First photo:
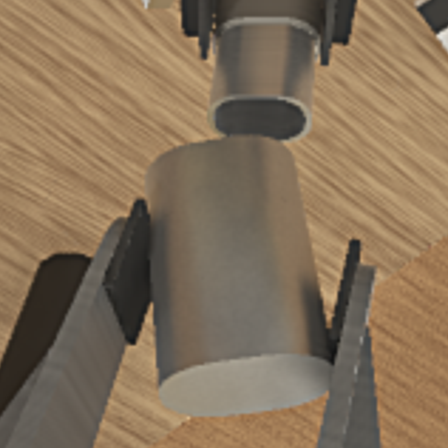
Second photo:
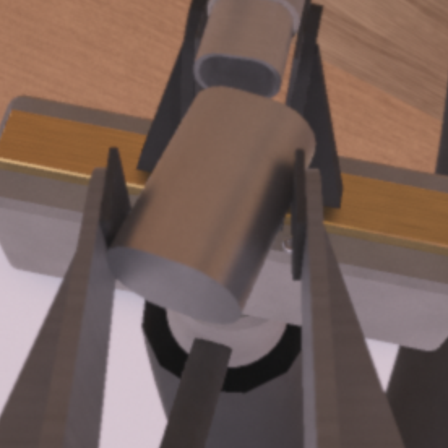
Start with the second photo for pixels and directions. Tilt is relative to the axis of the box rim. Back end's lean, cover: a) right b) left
b

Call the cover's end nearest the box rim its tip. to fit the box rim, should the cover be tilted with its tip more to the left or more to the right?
left

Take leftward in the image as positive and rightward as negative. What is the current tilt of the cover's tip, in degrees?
-11°

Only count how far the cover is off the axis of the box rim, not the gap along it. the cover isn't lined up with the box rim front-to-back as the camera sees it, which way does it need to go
back, away from the camera

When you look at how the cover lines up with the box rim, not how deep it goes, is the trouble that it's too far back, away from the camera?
No

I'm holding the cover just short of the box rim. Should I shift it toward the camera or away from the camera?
I should shift it away from the camera.

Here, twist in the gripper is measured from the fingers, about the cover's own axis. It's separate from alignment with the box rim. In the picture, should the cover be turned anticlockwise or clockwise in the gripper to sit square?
clockwise

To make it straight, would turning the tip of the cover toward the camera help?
No

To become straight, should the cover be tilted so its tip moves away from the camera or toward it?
It should be tilted so its tip moves away from the camera.

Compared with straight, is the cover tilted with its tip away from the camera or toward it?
It's tilted with its tip toward the camera.

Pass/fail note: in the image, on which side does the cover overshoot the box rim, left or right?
Right

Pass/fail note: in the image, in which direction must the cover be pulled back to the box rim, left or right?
Left

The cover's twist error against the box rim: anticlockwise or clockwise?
The twist error is anticlockwise.

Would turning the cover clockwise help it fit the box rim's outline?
Yes.
